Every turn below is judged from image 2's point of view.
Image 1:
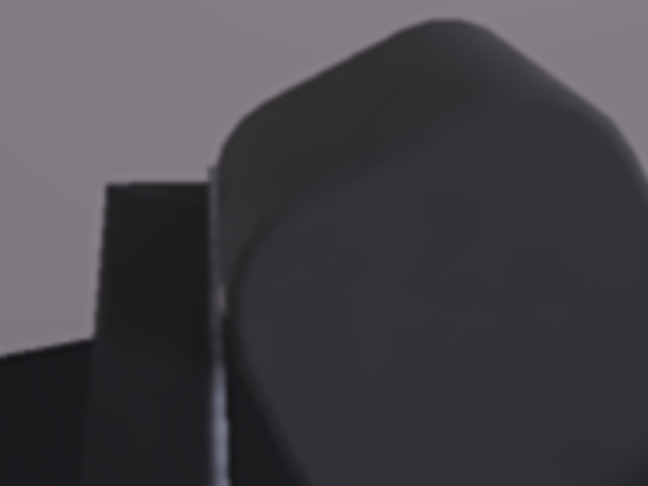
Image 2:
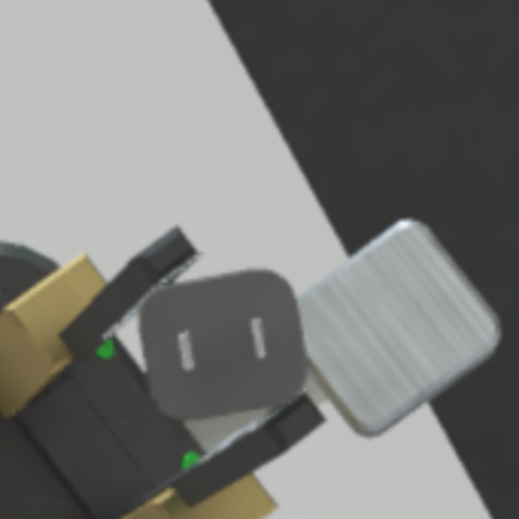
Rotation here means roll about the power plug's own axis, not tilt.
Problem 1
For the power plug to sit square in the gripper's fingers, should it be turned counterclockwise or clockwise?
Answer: Counterclockwise
